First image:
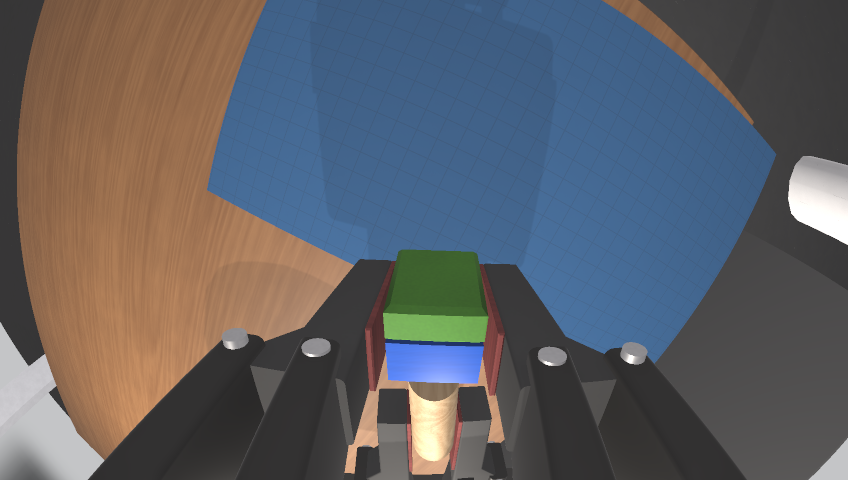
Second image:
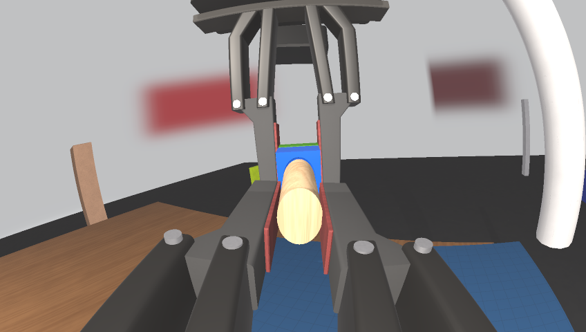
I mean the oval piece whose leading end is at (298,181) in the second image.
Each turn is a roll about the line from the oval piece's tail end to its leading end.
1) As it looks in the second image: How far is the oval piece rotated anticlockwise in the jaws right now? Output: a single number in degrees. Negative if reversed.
1
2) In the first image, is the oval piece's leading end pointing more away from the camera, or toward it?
toward
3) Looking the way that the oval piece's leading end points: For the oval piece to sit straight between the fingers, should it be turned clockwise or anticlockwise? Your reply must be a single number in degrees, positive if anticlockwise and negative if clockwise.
-1
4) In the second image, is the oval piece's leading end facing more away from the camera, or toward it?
away
